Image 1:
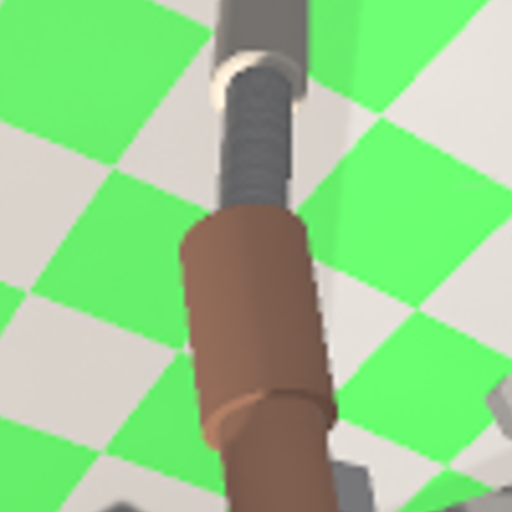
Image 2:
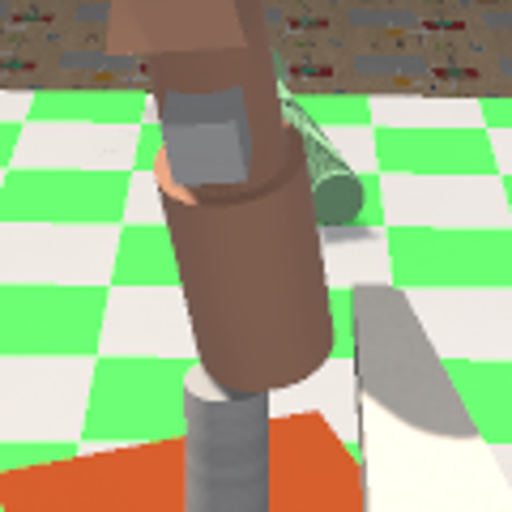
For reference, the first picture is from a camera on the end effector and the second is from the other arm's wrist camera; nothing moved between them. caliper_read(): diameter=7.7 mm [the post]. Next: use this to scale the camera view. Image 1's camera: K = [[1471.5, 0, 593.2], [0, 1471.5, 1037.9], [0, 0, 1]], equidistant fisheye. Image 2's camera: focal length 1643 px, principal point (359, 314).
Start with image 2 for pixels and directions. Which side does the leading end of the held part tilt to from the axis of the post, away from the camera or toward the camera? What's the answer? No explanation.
away
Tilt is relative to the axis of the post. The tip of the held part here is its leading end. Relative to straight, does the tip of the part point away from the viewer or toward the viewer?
away
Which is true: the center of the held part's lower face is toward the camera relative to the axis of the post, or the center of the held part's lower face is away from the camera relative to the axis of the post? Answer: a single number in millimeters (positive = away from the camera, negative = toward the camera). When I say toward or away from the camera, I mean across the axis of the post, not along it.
3.1
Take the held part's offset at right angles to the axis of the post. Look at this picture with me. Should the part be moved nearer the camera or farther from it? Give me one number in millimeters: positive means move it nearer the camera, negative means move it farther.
+3.1 mm
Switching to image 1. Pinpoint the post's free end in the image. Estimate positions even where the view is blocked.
(251, 265)
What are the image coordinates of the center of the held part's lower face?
(243, 240)
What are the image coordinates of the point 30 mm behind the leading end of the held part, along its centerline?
(282, 502)
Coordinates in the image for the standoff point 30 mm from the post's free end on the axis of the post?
(246, 476)
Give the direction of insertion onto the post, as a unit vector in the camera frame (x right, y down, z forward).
[-0.13, -0.93, 0.34]
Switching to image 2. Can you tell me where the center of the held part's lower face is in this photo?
(266, 344)
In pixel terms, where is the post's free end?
(226, 379)
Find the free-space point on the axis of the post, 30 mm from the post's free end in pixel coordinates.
(224, 63)
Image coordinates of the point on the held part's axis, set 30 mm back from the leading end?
(212, 74)
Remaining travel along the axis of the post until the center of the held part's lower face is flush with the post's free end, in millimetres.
1.9 mm
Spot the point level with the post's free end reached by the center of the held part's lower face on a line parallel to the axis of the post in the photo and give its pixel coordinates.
(266, 362)
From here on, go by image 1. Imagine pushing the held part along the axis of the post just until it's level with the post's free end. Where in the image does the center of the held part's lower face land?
(243, 229)
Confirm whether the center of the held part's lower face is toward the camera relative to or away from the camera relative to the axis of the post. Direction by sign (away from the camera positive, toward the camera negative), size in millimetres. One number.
-4.7
